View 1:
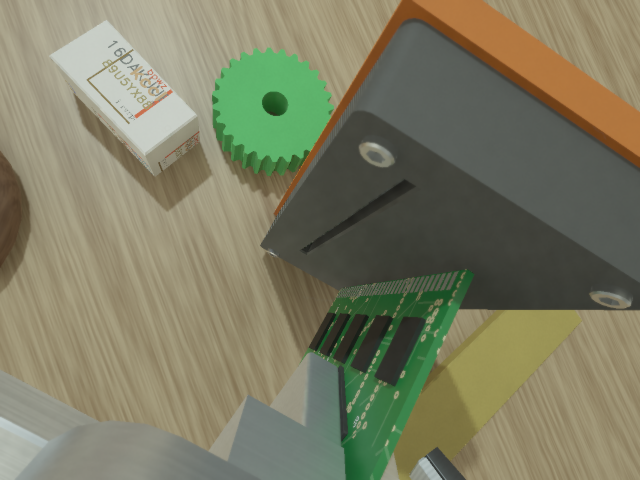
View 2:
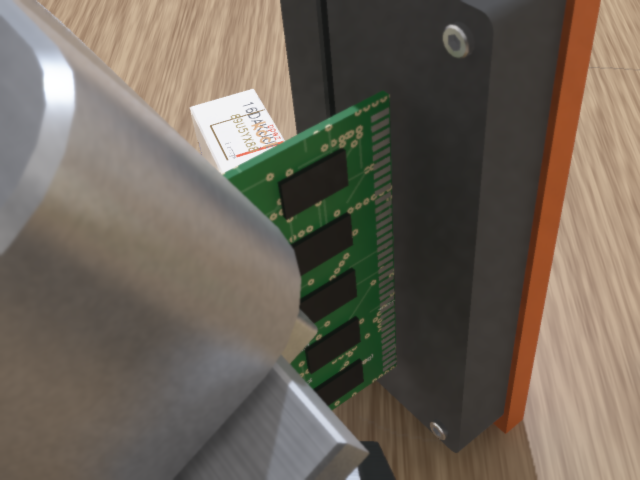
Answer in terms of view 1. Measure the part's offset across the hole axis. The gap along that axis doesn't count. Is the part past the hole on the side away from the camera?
Yes
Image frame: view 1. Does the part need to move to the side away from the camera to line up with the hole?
No
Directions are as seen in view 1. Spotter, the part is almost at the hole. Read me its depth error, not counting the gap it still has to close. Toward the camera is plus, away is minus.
-14.1 mm
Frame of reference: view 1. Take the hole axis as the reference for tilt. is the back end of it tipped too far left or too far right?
left
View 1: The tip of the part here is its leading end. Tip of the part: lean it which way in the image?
Left
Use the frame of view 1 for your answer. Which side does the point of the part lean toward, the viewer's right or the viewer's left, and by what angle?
The viewer's right, 2°
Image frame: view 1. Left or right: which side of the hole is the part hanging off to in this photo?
right
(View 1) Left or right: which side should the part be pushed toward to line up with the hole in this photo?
left
